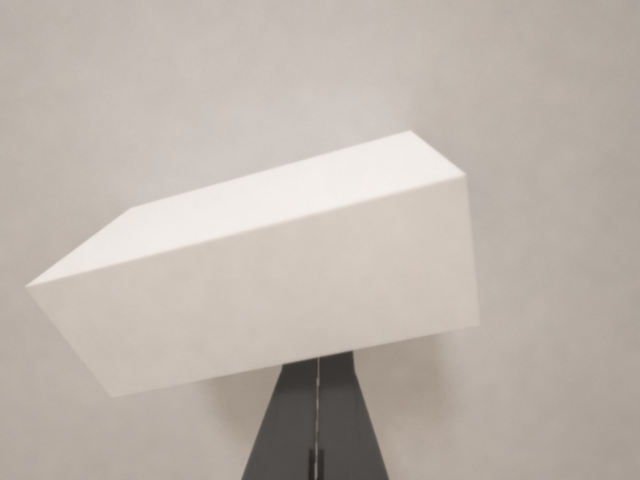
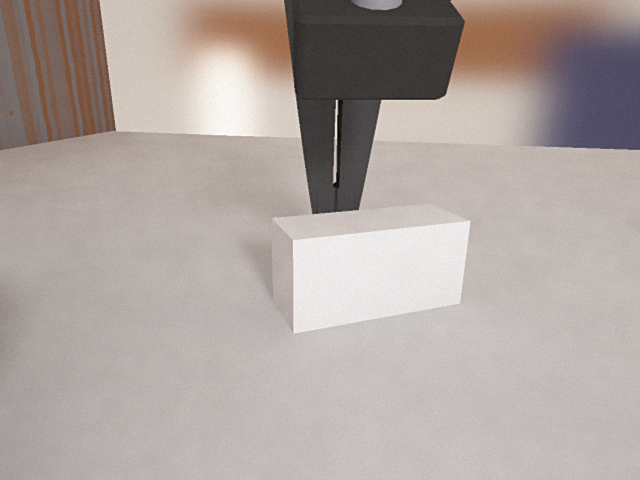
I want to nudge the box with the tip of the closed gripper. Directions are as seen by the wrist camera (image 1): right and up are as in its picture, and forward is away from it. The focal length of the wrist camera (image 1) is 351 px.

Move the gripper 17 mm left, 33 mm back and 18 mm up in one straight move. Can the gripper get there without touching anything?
No.
